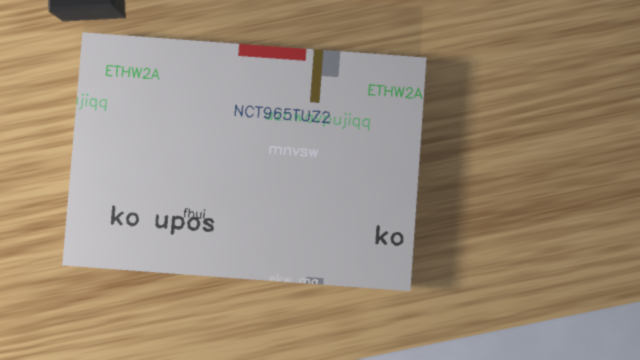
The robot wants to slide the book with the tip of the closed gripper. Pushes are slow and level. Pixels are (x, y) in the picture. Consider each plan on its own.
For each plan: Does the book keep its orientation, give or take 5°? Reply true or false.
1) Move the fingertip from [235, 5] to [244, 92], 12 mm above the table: true
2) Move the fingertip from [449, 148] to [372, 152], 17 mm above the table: true
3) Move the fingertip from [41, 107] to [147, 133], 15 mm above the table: true
